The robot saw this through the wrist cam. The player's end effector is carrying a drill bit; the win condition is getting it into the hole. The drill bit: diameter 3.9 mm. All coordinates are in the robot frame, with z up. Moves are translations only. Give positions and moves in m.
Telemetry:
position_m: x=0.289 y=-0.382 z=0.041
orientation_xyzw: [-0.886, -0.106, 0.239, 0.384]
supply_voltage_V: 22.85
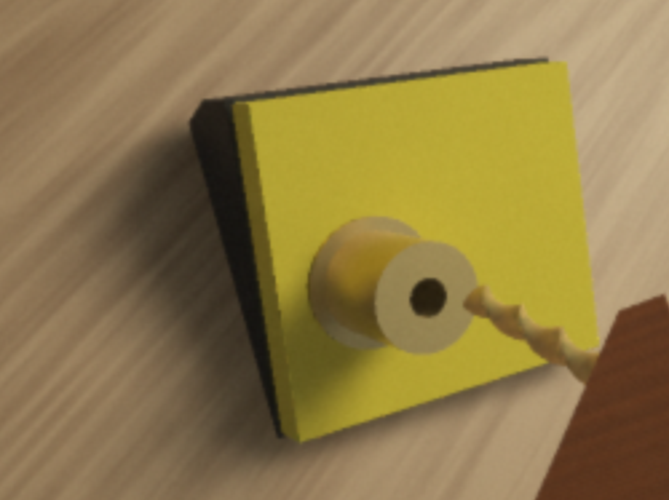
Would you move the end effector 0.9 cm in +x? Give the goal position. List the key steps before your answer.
Now at x=0.289 y=-0.382 z=0.041
Move by x=0.009 y=0.000 z=0.000
x: 0.289 + 0.009 = 0.298
y: -0.382 + 0.000 = -0.382
z: 0.041 + 0.000 = 0.041
Answer: x=0.298 y=-0.382 z=0.041
